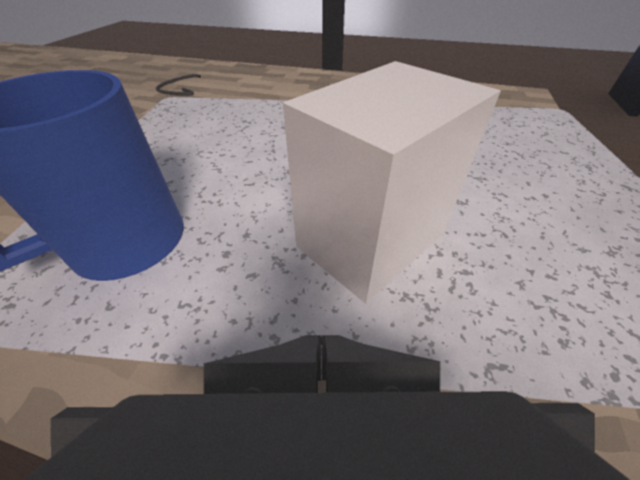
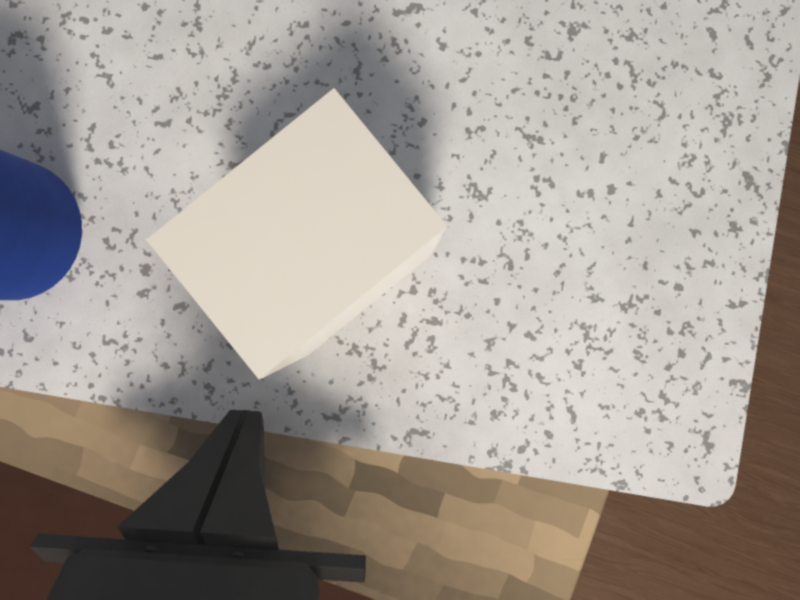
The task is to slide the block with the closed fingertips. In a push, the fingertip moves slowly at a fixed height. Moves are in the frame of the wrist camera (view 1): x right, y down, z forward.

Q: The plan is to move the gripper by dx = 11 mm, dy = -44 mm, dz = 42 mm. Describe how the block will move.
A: It slides, and turns clockwise by about 10° (seen from above).
